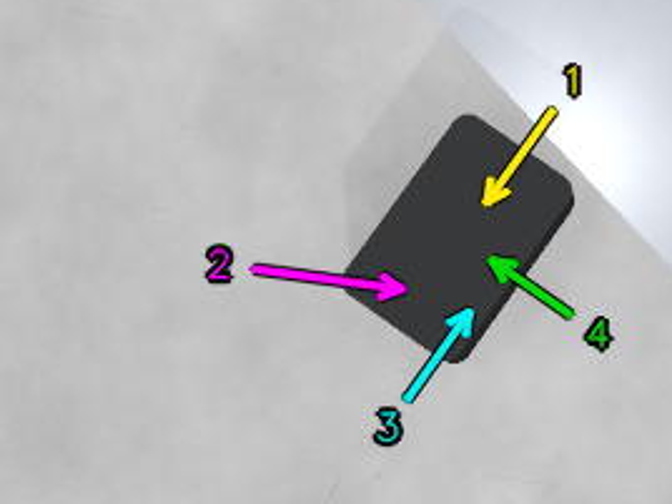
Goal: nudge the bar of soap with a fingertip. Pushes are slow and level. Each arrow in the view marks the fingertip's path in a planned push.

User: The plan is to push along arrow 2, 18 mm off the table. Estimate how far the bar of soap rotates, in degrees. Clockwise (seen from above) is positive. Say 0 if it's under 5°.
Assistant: -22
